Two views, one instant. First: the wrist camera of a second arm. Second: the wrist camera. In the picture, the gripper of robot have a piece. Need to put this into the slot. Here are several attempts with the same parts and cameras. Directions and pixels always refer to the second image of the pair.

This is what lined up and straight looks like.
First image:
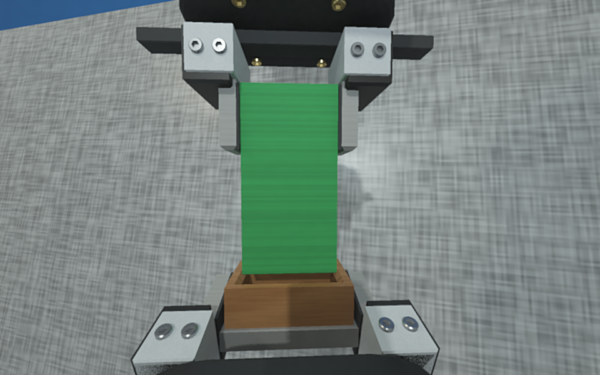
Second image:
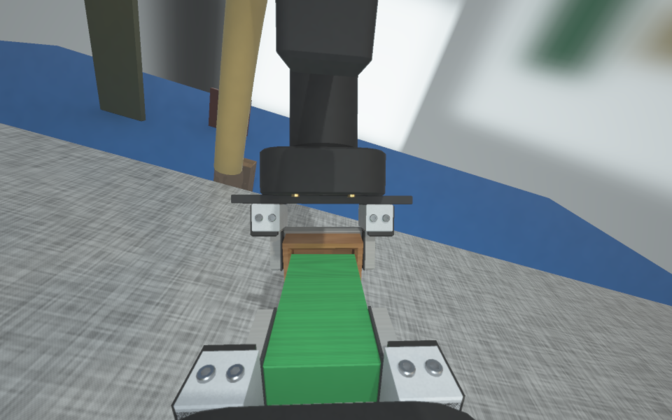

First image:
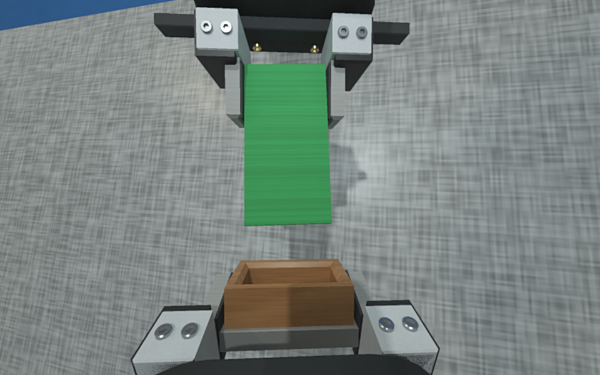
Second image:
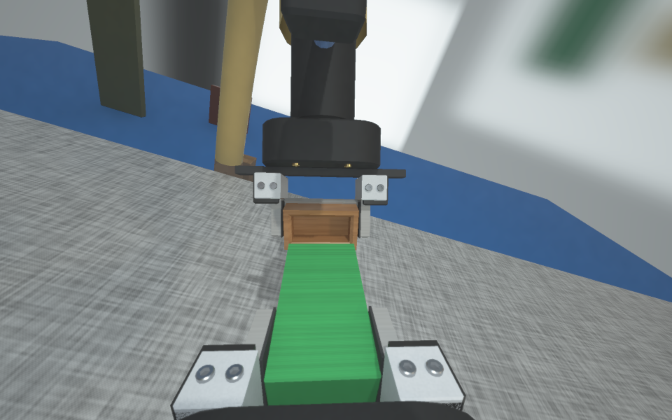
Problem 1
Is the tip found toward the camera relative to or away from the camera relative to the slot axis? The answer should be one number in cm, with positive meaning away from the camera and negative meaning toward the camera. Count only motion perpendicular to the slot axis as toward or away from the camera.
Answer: 0.76
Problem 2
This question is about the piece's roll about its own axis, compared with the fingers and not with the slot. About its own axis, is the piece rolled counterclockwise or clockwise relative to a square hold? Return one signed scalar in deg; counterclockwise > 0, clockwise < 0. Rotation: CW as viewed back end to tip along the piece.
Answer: -1
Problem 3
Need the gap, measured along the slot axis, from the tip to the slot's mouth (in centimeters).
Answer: 1.98 cm

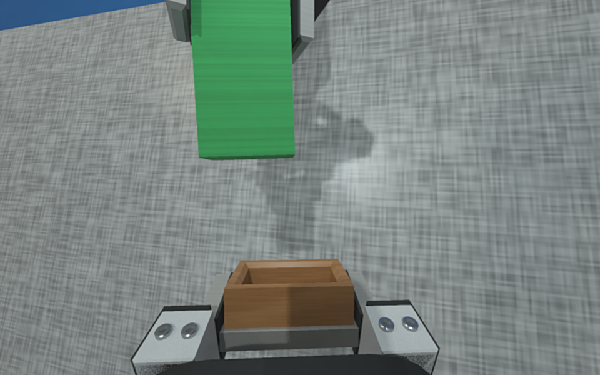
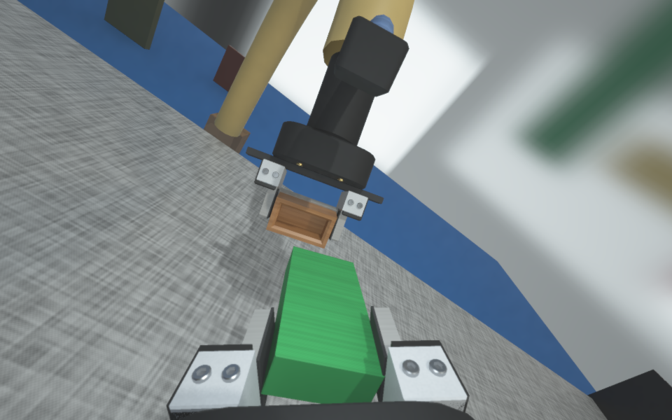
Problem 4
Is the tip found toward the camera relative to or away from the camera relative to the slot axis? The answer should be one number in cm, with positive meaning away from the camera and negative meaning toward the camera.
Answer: 0.63
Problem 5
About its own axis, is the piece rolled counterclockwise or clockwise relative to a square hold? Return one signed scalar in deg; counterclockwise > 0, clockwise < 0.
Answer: -18
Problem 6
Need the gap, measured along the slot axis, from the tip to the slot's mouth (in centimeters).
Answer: 5.09 cm
